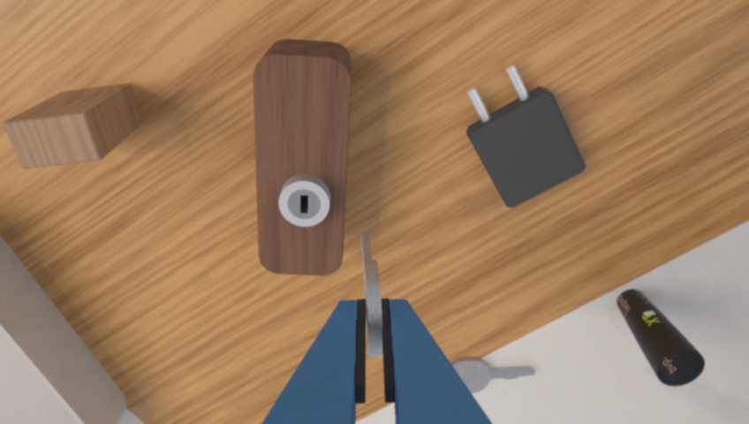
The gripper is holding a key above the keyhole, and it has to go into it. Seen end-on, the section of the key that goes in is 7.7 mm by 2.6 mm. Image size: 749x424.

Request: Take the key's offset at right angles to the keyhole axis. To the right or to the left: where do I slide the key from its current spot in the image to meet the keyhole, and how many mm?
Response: To the left, 24 mm
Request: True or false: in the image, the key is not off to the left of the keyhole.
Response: True
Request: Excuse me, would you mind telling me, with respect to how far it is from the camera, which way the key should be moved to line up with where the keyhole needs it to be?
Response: Farther from the camera
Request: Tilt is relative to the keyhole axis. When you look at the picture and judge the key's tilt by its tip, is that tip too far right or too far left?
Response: The tip is too far left.
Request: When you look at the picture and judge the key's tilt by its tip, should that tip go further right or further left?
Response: The tip should go further right.
